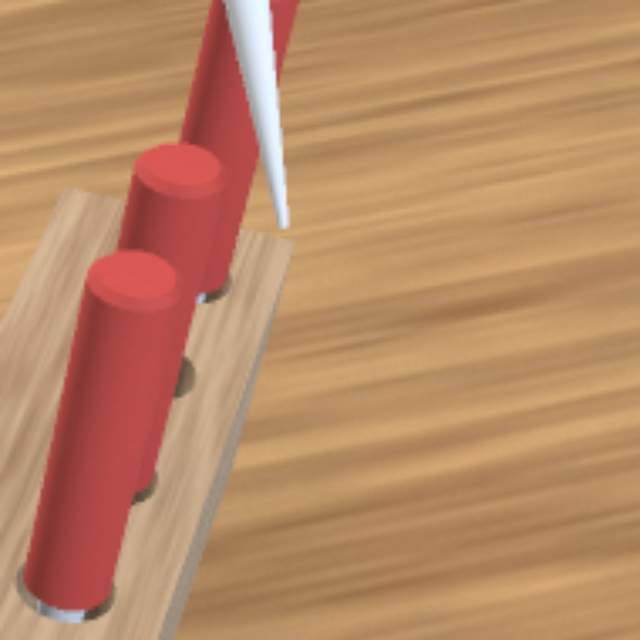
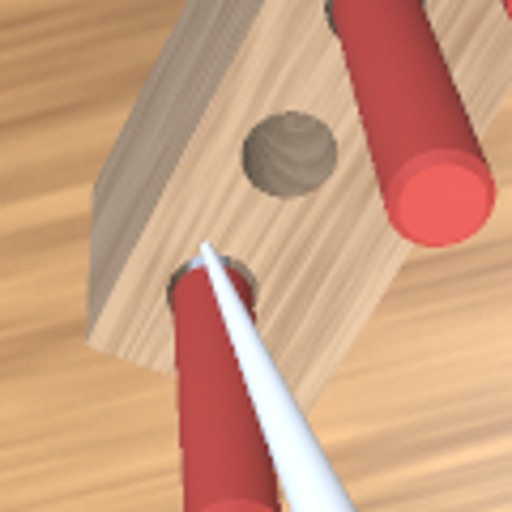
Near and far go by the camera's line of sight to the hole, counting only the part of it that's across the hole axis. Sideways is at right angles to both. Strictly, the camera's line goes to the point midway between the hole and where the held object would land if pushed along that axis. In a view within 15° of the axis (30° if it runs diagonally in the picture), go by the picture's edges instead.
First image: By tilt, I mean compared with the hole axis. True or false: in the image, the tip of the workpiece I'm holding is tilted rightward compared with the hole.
True
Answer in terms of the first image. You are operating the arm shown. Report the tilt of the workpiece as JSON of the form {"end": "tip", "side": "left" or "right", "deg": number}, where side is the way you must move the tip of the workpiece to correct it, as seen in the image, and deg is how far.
{"end": "tip", "side": "left", "deg": 21}
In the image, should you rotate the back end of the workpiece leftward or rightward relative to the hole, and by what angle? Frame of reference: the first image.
Rightward, 21°
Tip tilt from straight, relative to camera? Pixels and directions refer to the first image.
11° toward the camera.
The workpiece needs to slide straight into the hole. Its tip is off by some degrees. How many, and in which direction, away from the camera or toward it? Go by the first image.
11 degrees, toward the camera.
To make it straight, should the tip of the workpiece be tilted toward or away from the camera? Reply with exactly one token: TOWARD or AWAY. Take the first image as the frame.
AWAY
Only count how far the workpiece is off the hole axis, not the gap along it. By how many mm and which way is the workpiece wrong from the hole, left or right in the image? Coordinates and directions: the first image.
11 mm right
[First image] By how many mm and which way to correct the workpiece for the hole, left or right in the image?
11 mm left
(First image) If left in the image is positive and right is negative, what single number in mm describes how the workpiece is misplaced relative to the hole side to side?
-11 mm
